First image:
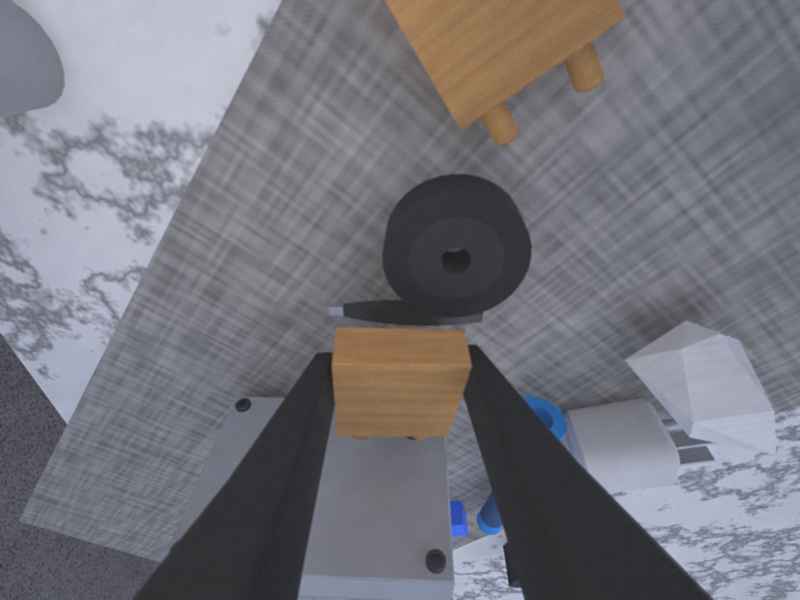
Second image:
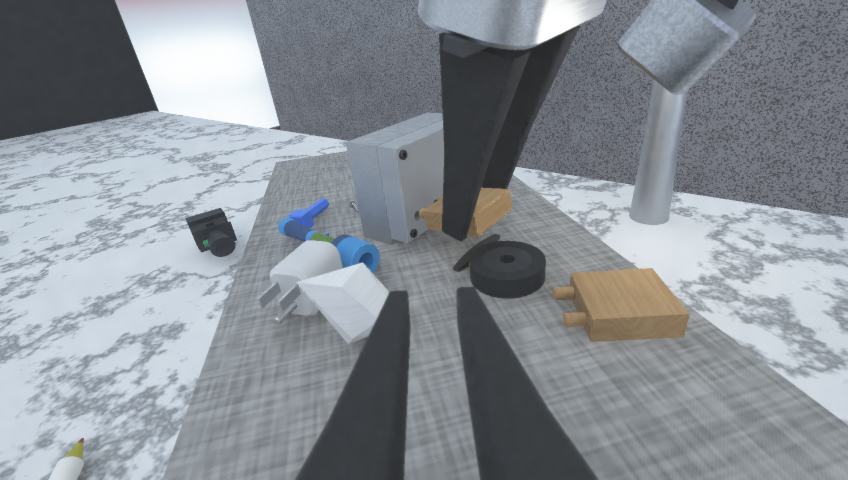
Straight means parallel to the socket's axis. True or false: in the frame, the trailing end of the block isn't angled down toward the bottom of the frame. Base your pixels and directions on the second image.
True
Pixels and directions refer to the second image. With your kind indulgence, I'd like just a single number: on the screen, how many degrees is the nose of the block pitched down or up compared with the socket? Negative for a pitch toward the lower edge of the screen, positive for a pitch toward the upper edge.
-4°
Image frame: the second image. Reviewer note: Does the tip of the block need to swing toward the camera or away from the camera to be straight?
The tip needs to swing 8° toward the camera.
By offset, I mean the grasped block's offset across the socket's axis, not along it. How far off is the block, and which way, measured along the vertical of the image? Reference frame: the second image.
3 mm toward the top
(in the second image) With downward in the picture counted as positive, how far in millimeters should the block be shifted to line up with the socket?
+3 mm
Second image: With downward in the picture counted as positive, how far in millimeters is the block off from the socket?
-3 mm
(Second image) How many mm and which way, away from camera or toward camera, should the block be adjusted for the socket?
4 mm away from the camera.
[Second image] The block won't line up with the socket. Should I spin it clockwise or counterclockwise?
Spin it 5° clockwise.
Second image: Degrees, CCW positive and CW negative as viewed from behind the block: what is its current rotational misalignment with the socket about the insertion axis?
5°
